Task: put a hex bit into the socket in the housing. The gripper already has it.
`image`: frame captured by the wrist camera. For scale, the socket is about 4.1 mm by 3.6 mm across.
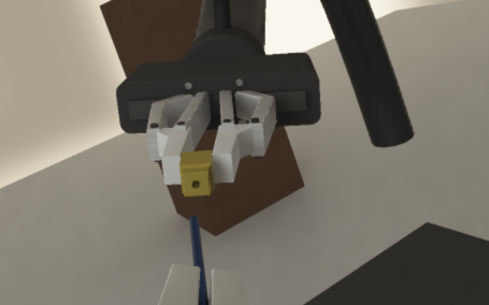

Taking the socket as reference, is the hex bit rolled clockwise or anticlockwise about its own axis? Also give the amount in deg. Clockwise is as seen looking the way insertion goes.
Unclear from this view: probably between 7 deg clockwise and 26 deg anticlockwise. A closer look or another angle would help.
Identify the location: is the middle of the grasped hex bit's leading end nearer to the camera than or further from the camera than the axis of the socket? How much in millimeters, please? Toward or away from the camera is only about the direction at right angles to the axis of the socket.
Further, 4 mm
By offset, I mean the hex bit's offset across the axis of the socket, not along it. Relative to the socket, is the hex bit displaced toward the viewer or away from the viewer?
Away from the viewer
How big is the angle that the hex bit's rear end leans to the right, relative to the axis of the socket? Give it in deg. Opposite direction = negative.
6
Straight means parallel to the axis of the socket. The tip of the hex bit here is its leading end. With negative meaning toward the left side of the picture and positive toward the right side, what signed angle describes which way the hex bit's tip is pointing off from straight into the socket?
-6°
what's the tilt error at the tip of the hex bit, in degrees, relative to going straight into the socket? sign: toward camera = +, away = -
+2°
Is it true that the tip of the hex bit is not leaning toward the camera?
No
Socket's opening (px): (196, 184)
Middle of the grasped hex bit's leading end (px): (193, 218)
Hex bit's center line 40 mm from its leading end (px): (200, 281)
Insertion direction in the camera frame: [0.08, -0.21, 0.97]
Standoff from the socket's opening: 24 mm
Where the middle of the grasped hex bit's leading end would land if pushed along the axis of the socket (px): (196, 193)
